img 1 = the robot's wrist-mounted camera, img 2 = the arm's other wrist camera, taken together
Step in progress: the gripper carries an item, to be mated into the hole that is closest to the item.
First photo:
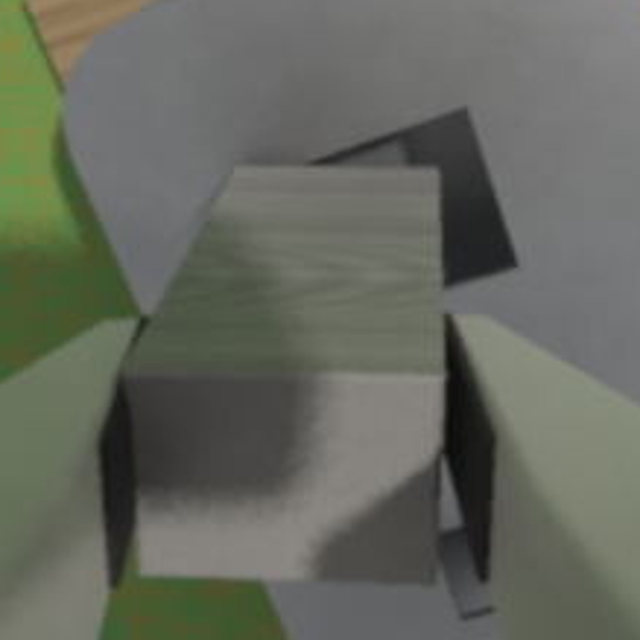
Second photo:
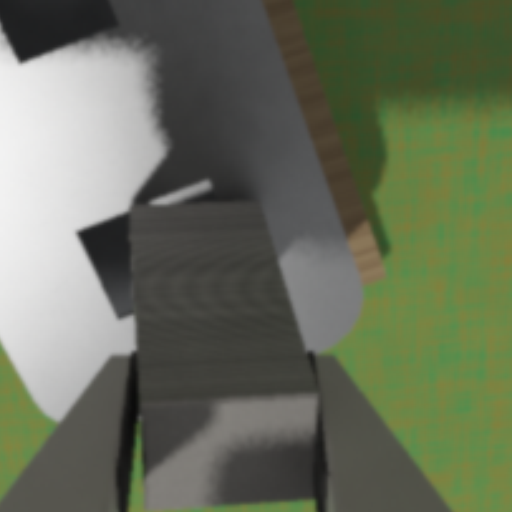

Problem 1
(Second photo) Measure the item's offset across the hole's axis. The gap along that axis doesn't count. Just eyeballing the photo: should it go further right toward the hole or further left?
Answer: It should go further left.
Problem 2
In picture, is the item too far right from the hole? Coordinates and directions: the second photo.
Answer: Yes
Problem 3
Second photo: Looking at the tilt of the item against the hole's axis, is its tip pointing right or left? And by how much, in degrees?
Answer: 0°
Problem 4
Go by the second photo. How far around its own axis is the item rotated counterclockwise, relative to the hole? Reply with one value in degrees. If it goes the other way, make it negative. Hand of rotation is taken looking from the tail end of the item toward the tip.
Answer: -20
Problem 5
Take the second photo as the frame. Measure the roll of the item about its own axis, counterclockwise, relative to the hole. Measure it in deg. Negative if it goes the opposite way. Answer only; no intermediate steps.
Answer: -20
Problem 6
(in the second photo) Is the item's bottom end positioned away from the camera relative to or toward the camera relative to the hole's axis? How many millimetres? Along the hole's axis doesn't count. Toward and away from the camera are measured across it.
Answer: Toward, 1 mm
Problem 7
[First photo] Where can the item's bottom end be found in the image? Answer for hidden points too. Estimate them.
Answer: (337, 239)
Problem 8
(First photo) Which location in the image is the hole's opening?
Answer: (388, 224)
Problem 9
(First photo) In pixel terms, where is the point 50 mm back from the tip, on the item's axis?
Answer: (303, 394)
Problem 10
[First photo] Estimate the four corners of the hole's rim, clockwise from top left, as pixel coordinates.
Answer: (255, 181), (466, 106), (519, 267), (316, 333)
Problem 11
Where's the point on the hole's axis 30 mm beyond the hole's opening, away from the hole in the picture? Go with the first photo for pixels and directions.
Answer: (380, 302)
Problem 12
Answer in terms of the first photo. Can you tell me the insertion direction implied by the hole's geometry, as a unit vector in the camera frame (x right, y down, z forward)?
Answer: [0.07, -0.42, 0.90]
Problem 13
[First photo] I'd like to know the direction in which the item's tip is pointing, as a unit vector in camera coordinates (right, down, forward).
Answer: [0.07, -0.42, 0.90]
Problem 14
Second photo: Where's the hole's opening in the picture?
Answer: (162, 252)
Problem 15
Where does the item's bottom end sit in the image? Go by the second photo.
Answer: (195, 245)
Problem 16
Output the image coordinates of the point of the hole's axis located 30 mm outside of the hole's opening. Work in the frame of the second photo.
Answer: (170, 329)
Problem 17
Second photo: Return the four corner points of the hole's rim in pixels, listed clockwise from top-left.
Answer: (74, 231), (208, 179), (246, 272), (118, 320)
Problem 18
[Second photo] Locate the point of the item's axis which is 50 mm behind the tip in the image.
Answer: (218, 386)
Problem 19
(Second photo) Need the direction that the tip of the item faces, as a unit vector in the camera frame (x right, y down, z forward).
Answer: [-0.11, -0.46, 0.88]
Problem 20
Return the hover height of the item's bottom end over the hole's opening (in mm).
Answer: 1 mm
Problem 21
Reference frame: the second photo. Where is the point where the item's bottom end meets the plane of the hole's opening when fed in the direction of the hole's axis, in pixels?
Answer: (194, 243)
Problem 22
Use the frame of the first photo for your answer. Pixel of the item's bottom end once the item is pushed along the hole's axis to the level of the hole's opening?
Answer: (338, 236)
